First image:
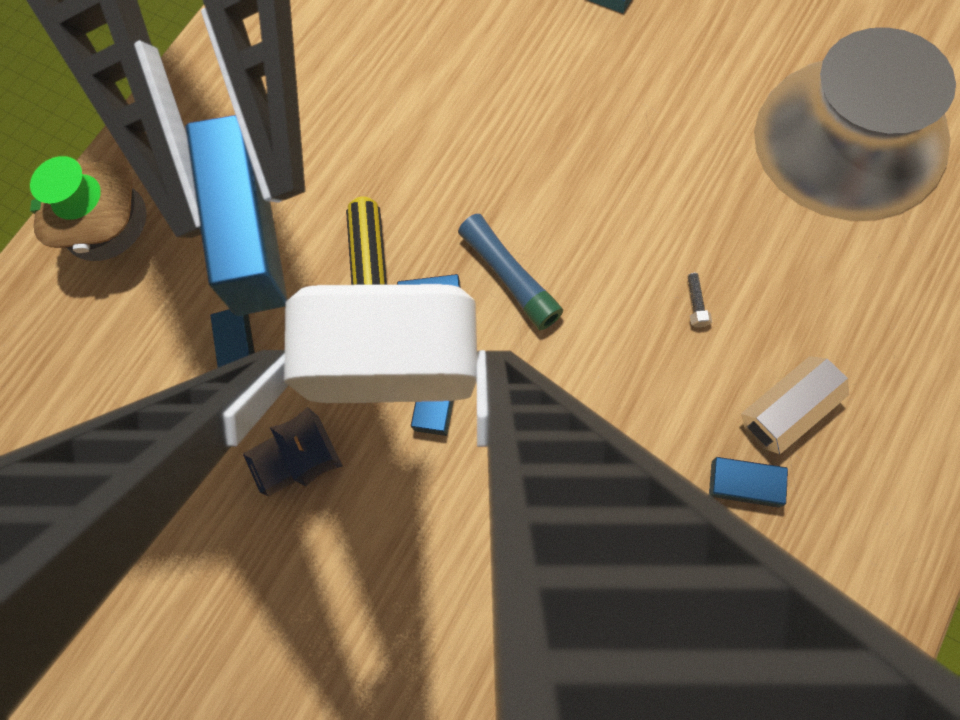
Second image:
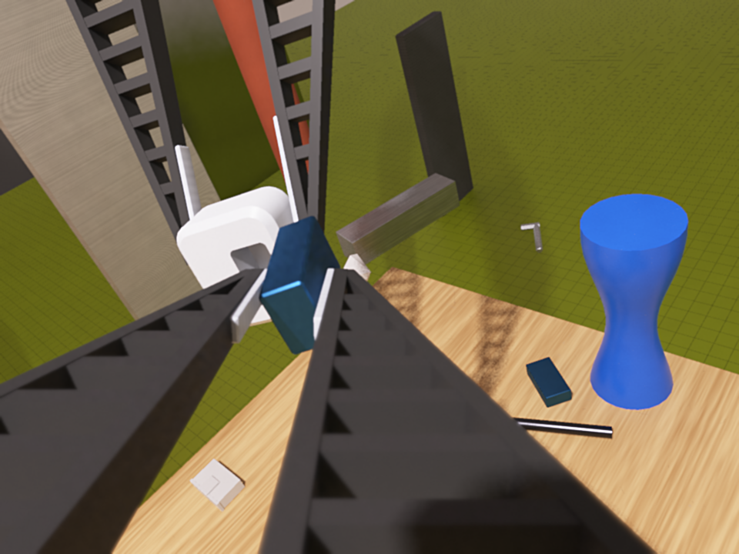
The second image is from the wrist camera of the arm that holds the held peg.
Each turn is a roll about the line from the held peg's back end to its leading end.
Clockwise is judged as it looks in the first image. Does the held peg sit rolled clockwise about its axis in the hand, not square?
yes
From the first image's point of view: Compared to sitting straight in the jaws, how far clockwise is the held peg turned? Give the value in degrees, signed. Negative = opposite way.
+22
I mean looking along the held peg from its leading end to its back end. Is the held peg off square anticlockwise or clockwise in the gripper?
clockwise
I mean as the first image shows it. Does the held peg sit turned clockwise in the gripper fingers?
yes
